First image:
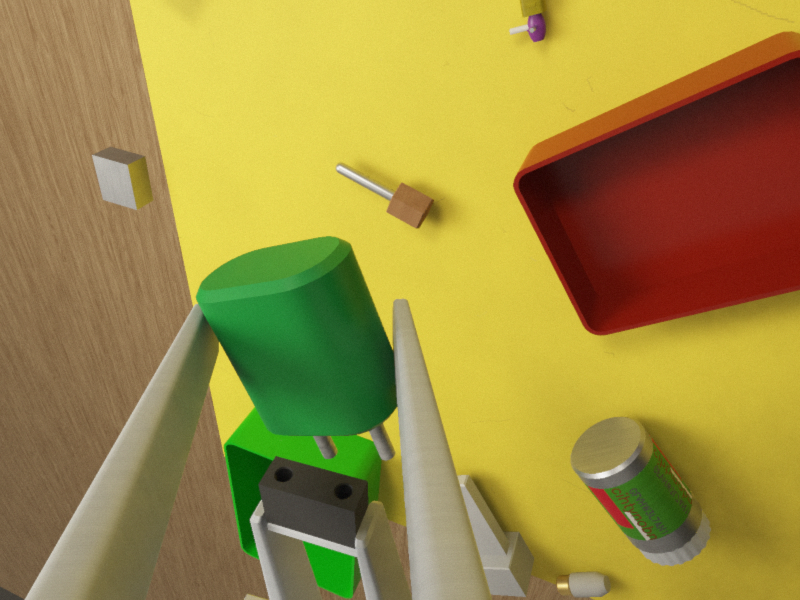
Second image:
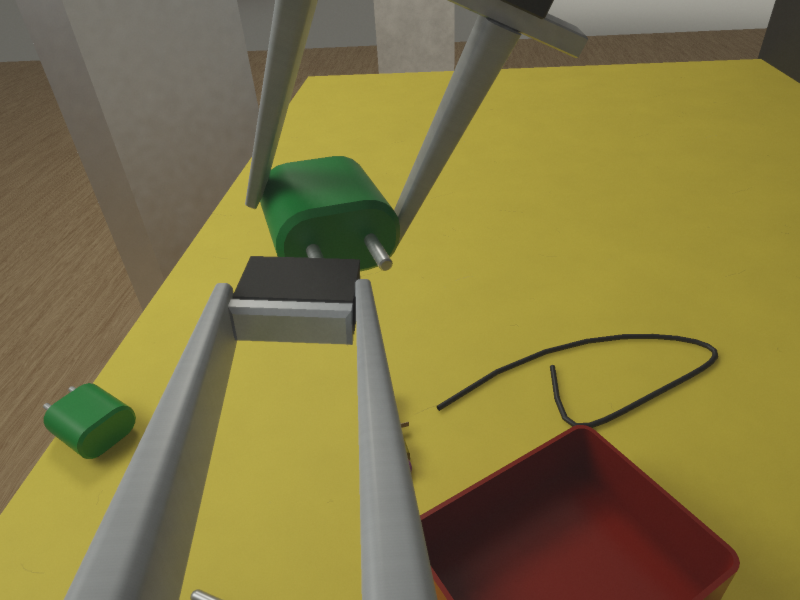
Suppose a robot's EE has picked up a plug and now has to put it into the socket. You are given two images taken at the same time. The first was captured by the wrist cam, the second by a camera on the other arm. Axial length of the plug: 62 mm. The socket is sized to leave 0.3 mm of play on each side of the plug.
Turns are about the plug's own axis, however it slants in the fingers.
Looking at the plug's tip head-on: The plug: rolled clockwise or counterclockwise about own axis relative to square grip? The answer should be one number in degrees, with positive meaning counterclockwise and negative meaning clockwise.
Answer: 24.1
